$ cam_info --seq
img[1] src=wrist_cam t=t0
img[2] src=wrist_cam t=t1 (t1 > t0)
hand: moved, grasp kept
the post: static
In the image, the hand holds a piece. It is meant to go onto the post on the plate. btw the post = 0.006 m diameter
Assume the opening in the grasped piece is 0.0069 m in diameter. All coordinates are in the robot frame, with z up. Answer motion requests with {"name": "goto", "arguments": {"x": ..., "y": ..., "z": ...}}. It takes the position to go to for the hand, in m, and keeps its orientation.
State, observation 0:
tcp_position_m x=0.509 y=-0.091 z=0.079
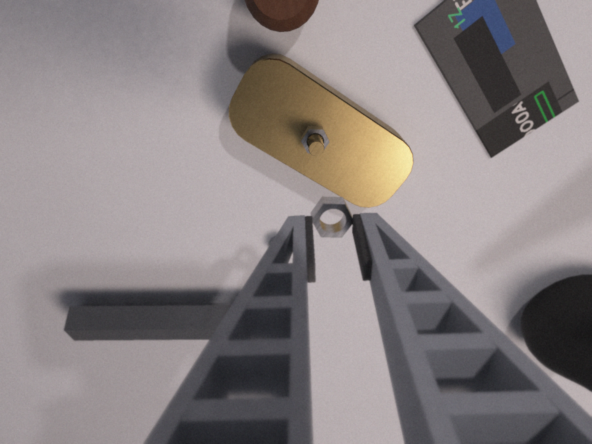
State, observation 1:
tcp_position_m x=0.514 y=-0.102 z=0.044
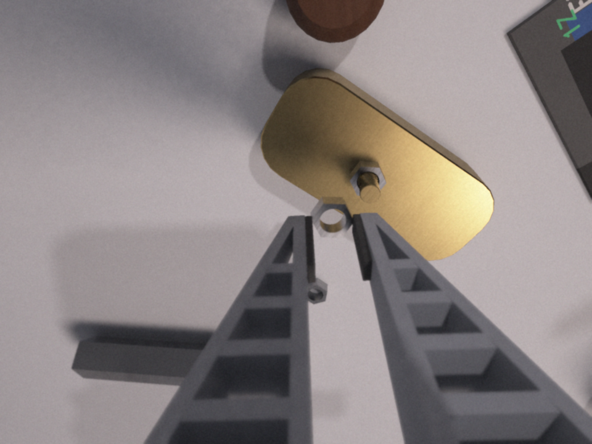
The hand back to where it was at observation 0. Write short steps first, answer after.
Now at x=0.514 y=-0.102 z=0.044
Move by x=-0.005 y=0.011 z=0.035
x: 0.514 - 0.005 = 0.509
y: -0.102 + 0.011 = -0.091
z: 0.044 + 0.035 = 0.079
Answer: {"name": "goto", "arguments": {"x": 0.509, "y": -0.091, "z": 0.079}}
